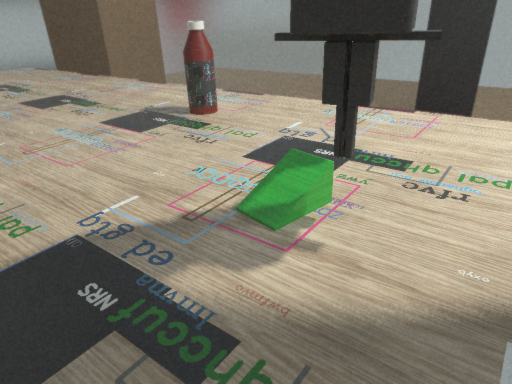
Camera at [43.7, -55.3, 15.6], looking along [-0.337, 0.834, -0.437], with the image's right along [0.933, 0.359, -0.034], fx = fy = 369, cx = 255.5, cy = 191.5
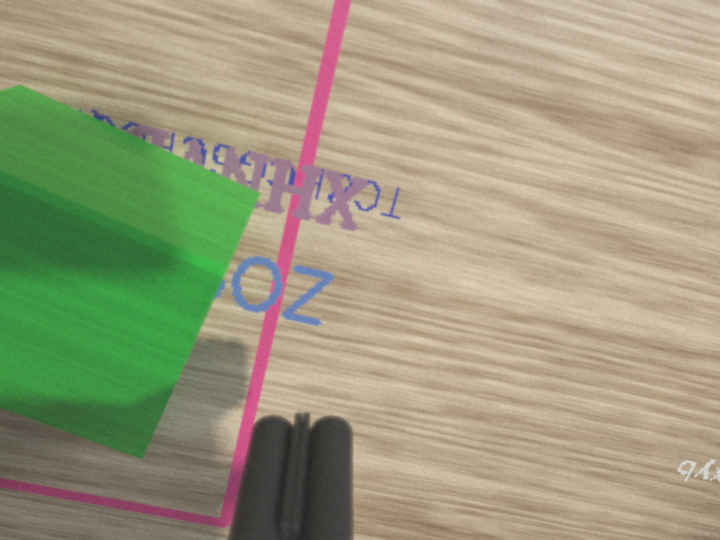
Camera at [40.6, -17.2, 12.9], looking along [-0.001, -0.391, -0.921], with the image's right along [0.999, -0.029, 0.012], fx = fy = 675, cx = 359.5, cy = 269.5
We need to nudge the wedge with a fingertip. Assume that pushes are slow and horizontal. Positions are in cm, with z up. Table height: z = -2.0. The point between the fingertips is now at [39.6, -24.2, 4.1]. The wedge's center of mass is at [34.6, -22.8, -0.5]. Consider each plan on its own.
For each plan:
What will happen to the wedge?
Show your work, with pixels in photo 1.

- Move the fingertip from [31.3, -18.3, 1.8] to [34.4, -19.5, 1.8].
Center of mass: [292, 188]
Path: [275, 149] to [299, 155]
Looking along the push, its line passes 3.0 cm left of the center of mass.
Pushing on the left turns it clockwise.
Answer: It slides, and turns clockwise by about 20° (seen from above).

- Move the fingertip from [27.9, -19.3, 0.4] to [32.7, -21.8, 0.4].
Center of mass: [292, 188]
Path: [244, 161] to [278, 174]
The line of the push goes through the center of mass.
That leaves almost no lever to turn it.
Answer: It slides along with almost no turn.

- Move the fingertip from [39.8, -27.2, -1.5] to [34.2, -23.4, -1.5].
Center of mass: [292, 188]
Path: [336, 226] to [287, 199]
Looking along the push, its line passes 0.7 cm left of the center of mass.
Pushing on the left turns it clockwise.
Answer: It slides, and turns clockwise by about 15° (seen from above).

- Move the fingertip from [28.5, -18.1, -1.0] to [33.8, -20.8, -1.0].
Center of mass: [292, 188]
Path: [254, 169] to [290, 184]
Looking along the push, its line passes 1.4 cm left of the center of mass.
Pushing on the left turns it clockwise.
Answer: It slides, and turns clockwise by about 15° (seen from above).

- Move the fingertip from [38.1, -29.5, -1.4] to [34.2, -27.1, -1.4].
Center of mass: [292, 188]
Path: [311, 237] to [275, 216]
Looking along the push, its line passes 3.9 cm left of the center of mass.
Pushing on the left turns it clockwise.
Answer: It slides, and turns clockwise by about 20° (seen from above).
